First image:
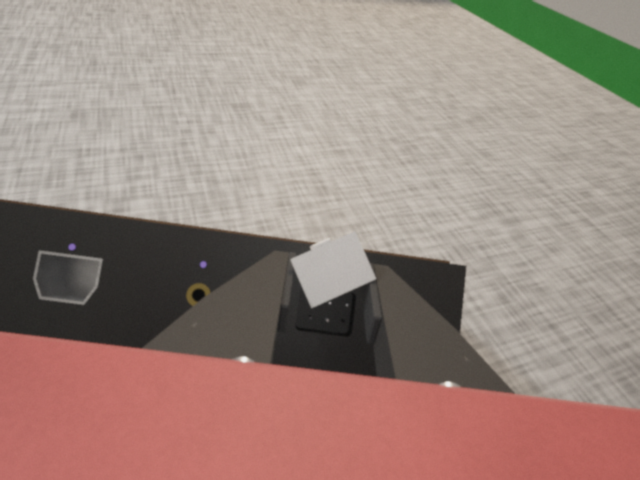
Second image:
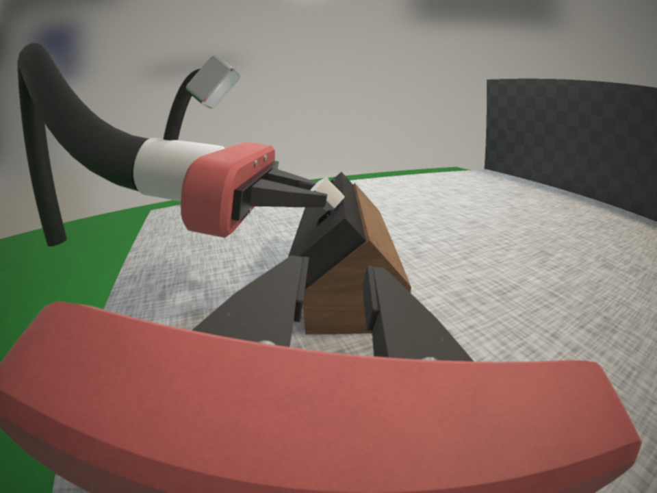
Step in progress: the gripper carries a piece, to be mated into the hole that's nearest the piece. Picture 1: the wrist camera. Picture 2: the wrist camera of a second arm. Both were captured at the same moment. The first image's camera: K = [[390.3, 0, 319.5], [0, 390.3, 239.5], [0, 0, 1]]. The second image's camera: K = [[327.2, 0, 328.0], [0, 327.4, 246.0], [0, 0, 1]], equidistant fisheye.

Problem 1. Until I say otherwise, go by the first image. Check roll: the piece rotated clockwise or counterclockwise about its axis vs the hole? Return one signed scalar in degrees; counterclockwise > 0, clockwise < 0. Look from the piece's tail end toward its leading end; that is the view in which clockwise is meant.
31

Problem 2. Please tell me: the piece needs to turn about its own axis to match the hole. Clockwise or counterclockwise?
clockwise

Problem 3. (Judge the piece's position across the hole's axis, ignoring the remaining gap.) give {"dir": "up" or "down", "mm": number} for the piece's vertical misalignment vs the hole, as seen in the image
{"dir": "up", "mm": 14.9}

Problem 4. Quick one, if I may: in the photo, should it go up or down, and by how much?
Down, 14.9 mm

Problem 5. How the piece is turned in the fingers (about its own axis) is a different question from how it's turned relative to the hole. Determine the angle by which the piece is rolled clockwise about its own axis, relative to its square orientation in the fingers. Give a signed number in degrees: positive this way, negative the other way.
-31

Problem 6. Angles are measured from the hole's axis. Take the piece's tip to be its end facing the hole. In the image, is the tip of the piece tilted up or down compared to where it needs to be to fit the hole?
up

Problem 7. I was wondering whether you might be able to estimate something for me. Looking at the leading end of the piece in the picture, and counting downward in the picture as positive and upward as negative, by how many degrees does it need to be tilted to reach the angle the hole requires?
+2°
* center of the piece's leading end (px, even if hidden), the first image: x=325, y=268
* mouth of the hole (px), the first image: x=326, y=311
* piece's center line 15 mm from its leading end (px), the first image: x=330, y=268
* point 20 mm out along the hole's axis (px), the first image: x=331, y=317
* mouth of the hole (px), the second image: x=323, y=217
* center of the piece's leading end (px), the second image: x=335, y=204
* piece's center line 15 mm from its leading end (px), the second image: x=322, y=191
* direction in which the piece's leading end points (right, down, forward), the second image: [0.69, 0.66, 0.28]
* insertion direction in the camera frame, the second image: [0.67, 0.69, 0.27]
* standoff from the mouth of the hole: 2.0 mm
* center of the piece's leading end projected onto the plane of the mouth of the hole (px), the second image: x=336, y=205
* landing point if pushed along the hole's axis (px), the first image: x=325, y=268
